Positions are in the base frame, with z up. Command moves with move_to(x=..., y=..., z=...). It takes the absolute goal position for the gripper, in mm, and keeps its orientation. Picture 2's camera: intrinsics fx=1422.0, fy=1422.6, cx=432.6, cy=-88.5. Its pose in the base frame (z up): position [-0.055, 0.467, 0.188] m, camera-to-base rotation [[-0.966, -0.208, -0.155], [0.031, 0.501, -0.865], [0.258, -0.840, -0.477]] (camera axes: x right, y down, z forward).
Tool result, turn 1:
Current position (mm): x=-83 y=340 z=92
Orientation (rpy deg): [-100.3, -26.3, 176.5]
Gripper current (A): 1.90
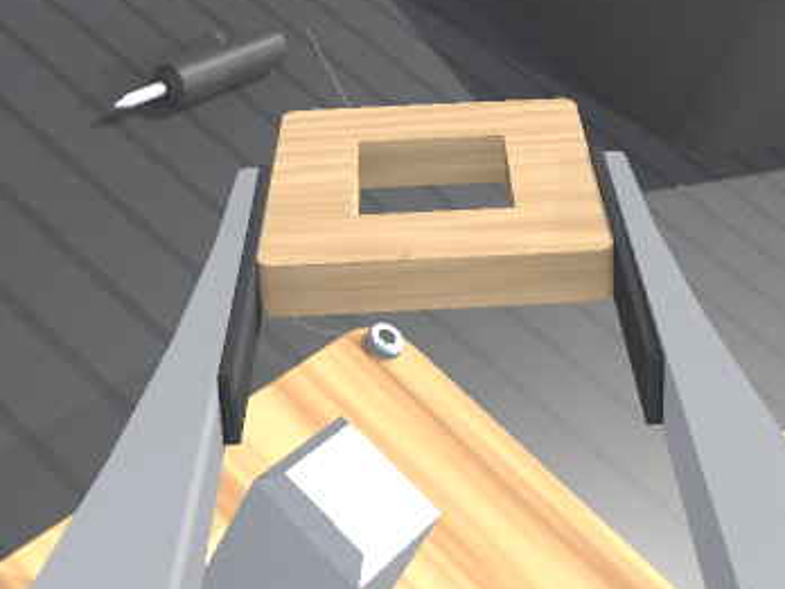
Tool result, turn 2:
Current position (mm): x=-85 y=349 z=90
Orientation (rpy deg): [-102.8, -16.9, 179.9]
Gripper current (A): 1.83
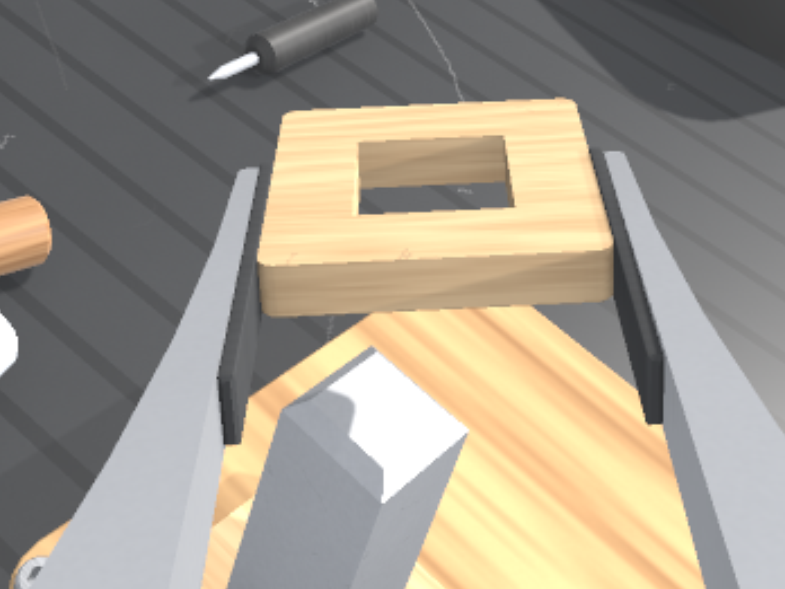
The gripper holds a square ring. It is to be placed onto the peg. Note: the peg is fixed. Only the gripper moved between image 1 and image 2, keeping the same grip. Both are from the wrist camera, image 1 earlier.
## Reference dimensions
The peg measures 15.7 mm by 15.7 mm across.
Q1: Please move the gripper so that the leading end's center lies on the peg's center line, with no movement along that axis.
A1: move_to(x=-86, y=351, z=90)
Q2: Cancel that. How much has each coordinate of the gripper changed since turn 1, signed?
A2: x=-2 y=9 z=-2
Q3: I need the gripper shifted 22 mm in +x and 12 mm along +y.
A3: move_to(x=-63, y=361, z=90)
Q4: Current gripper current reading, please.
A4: 1.83 A
